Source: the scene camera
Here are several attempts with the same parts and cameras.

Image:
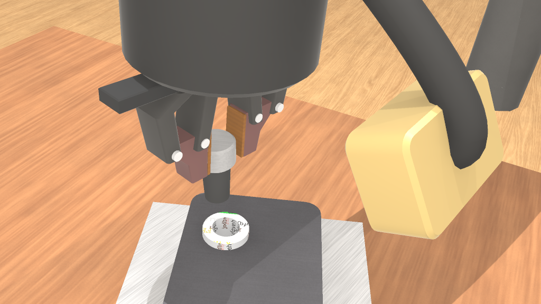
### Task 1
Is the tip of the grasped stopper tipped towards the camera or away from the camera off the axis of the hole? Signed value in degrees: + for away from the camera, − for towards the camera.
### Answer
+3

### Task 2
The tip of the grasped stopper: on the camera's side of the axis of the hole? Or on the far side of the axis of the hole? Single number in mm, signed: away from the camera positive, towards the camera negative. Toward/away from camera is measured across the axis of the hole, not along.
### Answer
+4.3

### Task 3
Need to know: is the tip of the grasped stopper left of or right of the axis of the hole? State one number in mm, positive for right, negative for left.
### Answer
-5.0

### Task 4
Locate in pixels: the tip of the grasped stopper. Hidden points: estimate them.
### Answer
(217, 194)

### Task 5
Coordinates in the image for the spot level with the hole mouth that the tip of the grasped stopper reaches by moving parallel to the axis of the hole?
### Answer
(216, 220)

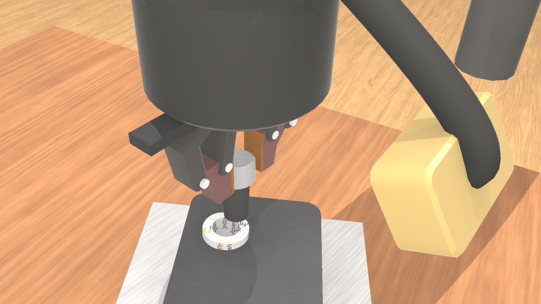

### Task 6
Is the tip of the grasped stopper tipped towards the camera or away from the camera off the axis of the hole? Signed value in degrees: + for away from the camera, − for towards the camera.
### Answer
-4

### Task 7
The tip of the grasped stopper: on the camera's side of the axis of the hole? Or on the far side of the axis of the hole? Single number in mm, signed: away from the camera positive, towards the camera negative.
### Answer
+5.7

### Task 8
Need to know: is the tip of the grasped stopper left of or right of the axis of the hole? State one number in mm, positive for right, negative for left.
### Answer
+5.0

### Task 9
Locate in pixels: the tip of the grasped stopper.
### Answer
(236, 214)

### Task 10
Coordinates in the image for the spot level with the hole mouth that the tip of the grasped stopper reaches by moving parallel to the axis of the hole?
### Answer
(235, 219)

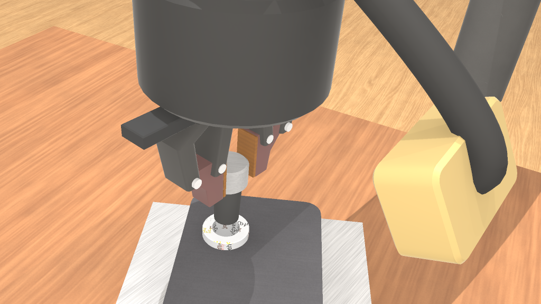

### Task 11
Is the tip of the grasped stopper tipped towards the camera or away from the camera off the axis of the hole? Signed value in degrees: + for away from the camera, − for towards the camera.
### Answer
0

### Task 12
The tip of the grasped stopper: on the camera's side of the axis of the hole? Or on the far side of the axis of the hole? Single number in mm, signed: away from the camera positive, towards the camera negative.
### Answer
0.0

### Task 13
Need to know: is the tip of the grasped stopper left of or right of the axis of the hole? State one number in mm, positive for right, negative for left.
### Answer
0.0

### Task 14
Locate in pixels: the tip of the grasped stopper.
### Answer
(226, 216)

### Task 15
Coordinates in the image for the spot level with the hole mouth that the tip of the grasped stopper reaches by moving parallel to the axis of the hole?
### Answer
(225, 226)

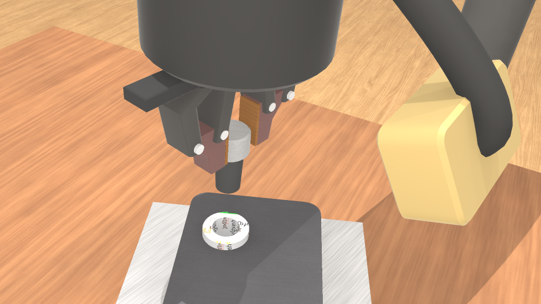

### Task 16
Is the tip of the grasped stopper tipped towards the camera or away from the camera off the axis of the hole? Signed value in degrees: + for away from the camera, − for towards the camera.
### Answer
+2

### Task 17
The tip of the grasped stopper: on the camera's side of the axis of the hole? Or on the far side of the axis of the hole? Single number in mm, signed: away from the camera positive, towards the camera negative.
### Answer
+9.2

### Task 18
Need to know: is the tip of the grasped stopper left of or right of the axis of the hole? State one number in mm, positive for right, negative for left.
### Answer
+0.1

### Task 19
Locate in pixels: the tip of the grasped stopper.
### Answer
(227, 185)

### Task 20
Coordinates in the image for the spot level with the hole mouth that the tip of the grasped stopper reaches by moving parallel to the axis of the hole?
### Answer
(226, 215)

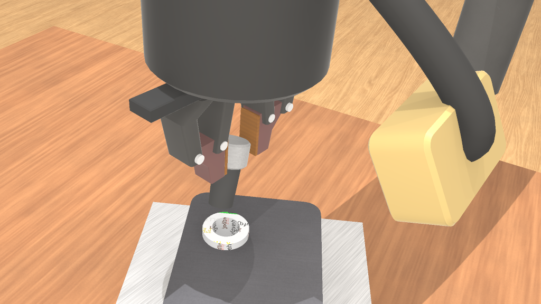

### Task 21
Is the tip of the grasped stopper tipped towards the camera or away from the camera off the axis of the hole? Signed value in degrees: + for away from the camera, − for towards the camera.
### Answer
-19

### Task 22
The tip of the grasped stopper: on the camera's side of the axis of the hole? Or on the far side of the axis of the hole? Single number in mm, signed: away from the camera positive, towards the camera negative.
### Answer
+5.5

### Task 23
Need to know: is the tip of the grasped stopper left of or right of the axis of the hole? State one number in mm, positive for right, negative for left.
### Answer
-3.2

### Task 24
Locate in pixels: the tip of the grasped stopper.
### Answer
(220, 203)

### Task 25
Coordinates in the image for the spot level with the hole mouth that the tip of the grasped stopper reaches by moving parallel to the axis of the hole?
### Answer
(220, 219)

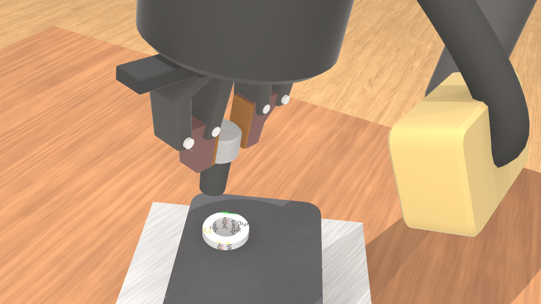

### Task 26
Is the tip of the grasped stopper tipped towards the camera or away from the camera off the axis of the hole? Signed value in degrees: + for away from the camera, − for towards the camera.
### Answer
+2

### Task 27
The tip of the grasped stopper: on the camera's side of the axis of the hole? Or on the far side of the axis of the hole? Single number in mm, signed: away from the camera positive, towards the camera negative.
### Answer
-1.8

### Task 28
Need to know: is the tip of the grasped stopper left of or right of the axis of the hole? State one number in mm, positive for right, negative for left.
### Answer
-7.4

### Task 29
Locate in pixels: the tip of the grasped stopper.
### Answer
(212, 187)

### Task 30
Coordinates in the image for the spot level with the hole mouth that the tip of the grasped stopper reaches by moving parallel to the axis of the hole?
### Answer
(211, 228)

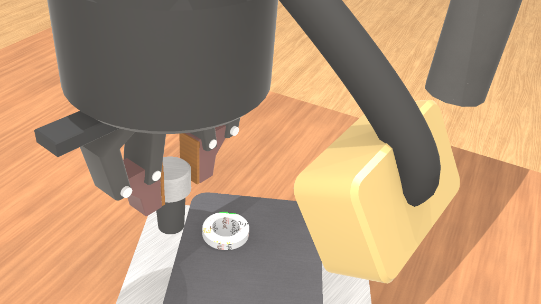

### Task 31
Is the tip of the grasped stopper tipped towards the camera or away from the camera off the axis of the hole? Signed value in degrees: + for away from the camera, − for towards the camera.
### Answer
0

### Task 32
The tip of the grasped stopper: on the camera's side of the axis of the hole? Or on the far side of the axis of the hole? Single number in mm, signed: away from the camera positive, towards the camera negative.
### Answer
-10.6

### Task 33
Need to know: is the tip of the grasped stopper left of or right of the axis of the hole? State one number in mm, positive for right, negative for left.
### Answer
-27.3

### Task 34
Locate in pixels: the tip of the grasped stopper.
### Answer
(171, 225)

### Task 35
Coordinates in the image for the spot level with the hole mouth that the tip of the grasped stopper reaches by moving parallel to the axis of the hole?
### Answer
(171, 242)
